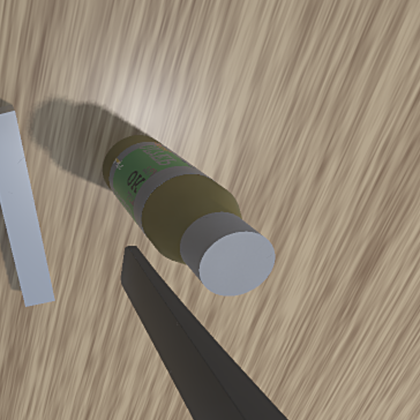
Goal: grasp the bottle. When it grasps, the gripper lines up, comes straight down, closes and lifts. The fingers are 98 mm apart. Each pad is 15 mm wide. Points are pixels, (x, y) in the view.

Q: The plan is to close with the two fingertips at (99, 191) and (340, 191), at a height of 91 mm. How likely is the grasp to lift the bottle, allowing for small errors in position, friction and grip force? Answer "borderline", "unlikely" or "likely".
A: unlikely
